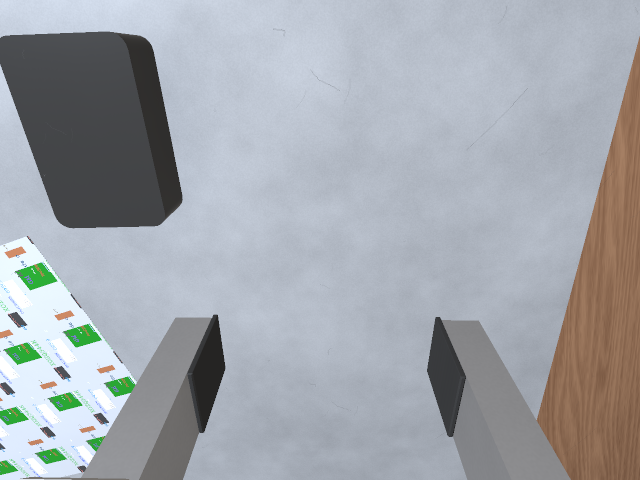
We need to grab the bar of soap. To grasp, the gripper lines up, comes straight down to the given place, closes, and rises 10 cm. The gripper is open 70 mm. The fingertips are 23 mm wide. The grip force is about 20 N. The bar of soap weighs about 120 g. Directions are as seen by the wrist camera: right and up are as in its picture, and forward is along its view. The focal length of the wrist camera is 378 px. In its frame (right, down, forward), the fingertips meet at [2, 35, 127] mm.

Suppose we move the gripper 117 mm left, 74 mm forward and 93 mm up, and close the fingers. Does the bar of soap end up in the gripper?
Yes.
